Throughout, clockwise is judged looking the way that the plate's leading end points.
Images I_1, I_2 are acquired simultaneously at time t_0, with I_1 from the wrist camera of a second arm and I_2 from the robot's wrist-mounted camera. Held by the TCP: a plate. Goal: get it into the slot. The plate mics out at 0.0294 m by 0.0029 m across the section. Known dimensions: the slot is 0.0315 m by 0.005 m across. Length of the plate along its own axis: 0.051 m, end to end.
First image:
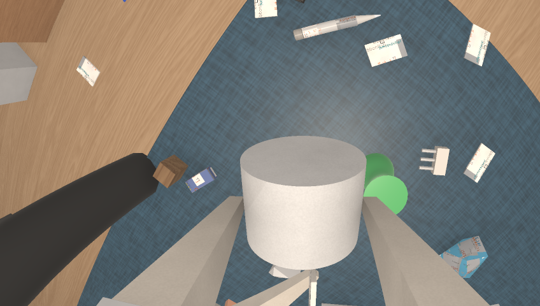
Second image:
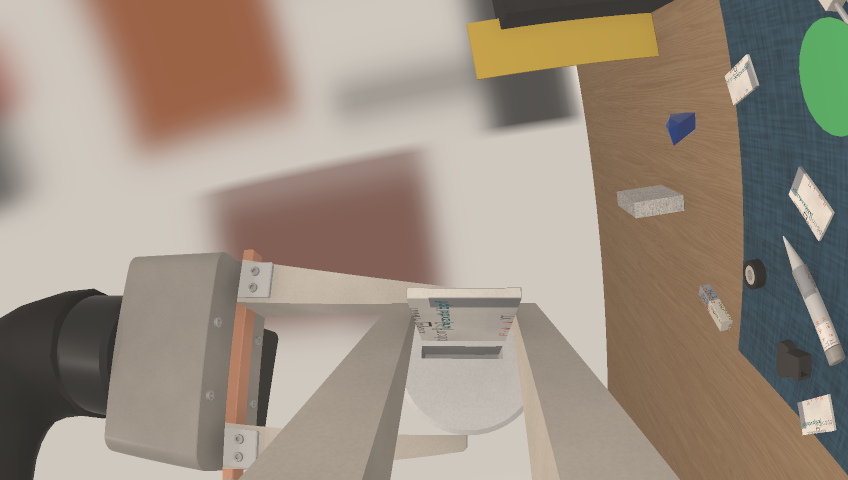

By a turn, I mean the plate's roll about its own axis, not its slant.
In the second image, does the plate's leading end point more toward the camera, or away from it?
Away
